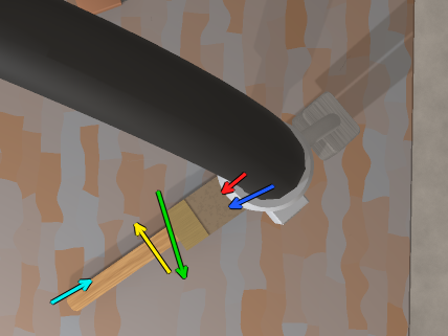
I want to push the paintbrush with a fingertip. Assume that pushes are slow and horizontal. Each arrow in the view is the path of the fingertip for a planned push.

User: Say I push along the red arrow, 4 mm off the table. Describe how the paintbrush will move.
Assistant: It slides along with almost no turn.
